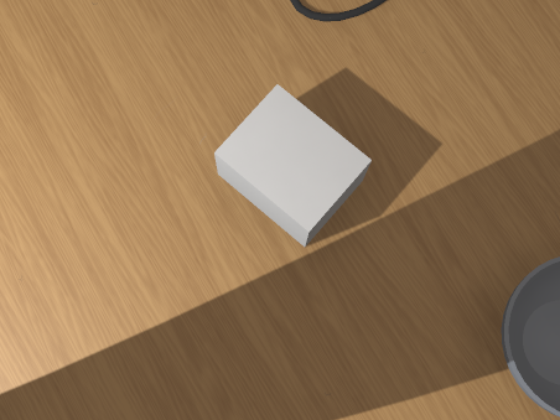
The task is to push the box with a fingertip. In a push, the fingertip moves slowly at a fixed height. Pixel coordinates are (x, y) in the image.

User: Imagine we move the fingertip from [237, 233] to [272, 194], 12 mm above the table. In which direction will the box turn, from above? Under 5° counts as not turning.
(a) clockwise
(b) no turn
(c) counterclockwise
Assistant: b
